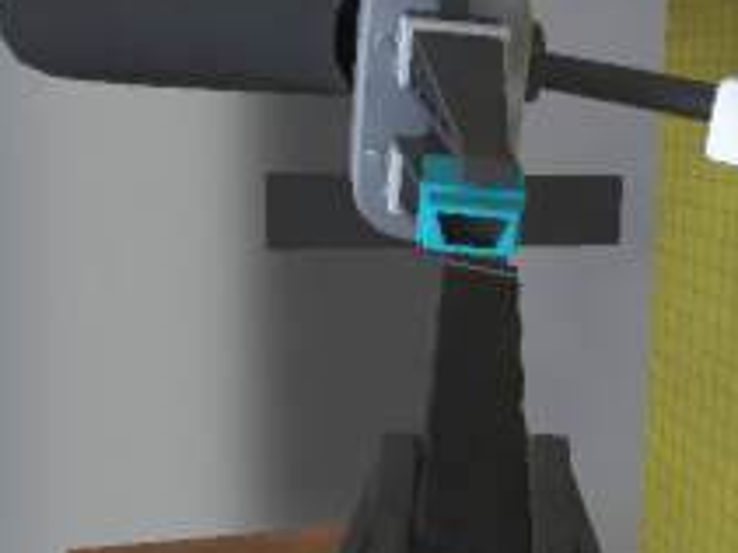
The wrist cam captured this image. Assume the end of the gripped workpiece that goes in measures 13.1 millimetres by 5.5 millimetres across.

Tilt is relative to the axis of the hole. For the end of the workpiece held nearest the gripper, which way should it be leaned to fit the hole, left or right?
right
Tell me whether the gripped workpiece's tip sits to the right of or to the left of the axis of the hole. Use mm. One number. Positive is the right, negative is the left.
+1.0
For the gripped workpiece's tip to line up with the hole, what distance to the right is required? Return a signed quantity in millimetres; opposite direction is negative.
-1.0
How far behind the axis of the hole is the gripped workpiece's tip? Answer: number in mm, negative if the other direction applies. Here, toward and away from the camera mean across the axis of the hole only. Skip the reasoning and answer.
-2.3
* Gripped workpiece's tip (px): [478, 271]
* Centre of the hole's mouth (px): [471, 231]
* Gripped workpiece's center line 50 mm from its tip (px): [474, 435]
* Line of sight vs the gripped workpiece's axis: 27°
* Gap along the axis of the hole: 22.7 mm
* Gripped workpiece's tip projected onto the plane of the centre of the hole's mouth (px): [476, 220]
